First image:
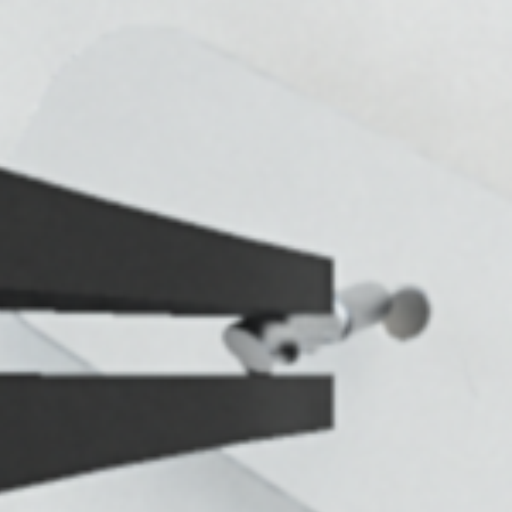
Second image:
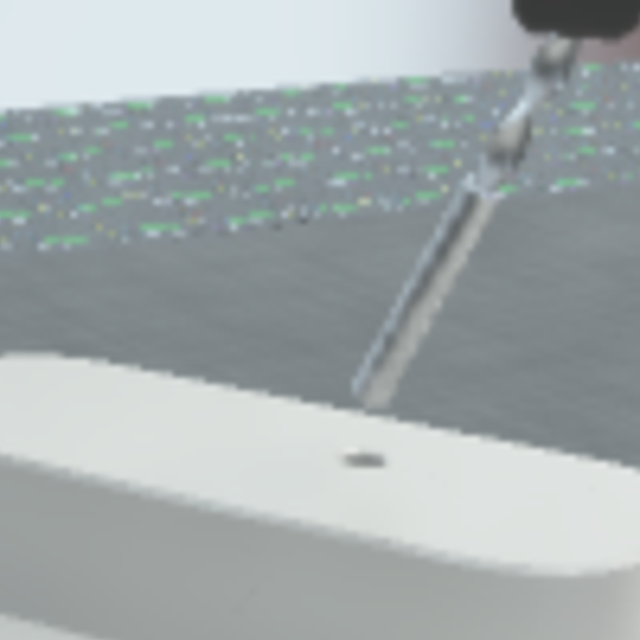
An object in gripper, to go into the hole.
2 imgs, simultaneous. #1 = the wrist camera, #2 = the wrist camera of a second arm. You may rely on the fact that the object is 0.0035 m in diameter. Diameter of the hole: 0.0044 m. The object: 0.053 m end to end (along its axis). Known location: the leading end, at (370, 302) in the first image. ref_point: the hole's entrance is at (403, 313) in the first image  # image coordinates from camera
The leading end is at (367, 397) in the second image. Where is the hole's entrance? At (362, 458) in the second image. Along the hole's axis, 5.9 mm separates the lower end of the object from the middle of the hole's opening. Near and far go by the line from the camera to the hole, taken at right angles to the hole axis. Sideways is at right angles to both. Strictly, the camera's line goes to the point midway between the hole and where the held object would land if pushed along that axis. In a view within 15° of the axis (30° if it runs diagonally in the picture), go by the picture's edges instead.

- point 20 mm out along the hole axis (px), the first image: (278, 260)
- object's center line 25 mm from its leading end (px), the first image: (323, 320)
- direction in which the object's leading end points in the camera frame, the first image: [0.20, -0.08, 0.98]
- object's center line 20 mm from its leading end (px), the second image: (465, 219)
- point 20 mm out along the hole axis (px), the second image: (375, 244)
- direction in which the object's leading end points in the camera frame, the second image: [-0.46, 0.78, 0.42]
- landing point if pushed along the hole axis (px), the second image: (364, 459)
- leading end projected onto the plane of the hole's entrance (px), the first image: (404, 317)

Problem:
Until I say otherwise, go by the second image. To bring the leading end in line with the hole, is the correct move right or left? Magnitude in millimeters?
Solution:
left, 0.2 mm

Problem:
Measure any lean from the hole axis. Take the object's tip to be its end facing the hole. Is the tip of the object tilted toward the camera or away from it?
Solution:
away

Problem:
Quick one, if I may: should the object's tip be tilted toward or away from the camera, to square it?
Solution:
Toward

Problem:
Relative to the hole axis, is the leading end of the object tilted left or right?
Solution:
left

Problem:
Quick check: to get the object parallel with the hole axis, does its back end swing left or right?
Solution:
left

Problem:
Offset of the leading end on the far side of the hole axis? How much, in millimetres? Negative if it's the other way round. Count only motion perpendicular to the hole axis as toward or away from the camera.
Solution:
-0.3

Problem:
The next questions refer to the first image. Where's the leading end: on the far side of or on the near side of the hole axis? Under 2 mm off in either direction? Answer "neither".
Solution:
neither
